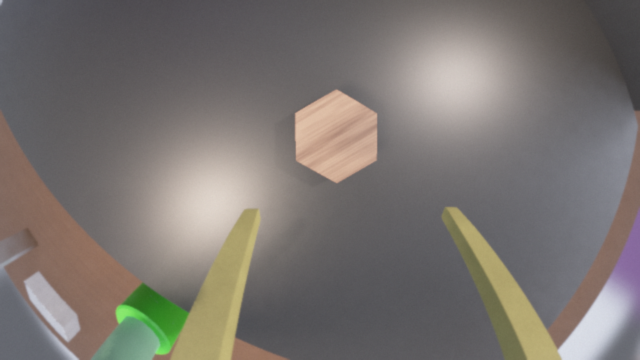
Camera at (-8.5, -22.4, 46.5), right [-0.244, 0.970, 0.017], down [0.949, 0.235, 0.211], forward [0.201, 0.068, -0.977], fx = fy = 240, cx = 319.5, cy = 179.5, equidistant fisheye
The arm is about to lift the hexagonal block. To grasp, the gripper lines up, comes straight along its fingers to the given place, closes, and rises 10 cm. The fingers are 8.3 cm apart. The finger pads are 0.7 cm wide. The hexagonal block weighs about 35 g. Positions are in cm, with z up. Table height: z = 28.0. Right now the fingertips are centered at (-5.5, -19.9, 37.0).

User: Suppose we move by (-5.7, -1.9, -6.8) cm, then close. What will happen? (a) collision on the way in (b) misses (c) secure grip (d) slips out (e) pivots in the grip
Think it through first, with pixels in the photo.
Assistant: Open fingertips: (274, 93) and (394, 97)
Their height above the table: 2.2 cm
Way in: clear.
The fingers overlap it by 0.2 cm from their tips.
They meet a corner or a slope.
That's too steep for friction to hold.
Answer: d

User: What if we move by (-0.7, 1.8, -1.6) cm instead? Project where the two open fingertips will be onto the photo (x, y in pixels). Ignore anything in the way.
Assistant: (304, 198) and (458, 197)

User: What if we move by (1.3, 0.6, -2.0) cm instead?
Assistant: (274, 224) and (426, 222)
